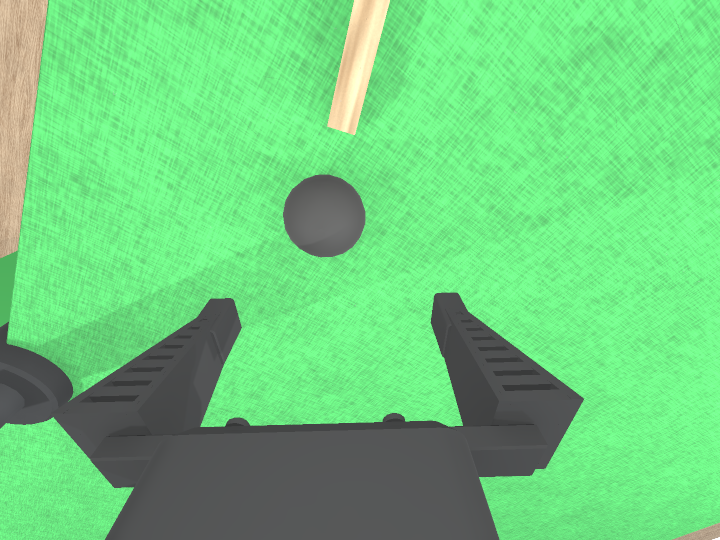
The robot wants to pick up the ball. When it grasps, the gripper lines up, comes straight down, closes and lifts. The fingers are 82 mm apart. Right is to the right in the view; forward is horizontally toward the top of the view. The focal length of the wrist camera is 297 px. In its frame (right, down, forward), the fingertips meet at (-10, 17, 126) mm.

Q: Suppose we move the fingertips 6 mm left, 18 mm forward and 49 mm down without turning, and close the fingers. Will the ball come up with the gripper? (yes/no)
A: no
